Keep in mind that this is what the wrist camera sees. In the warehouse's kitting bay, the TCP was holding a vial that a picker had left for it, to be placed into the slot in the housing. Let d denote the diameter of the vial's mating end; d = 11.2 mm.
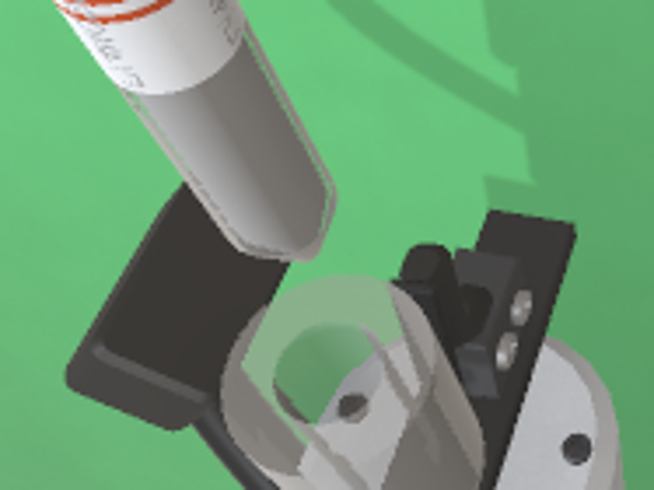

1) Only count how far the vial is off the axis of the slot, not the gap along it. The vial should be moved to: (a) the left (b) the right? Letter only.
a
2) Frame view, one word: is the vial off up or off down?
up
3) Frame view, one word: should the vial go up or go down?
down
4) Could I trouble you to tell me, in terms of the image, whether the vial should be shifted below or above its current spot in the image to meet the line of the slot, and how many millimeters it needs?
Below, 4 mm
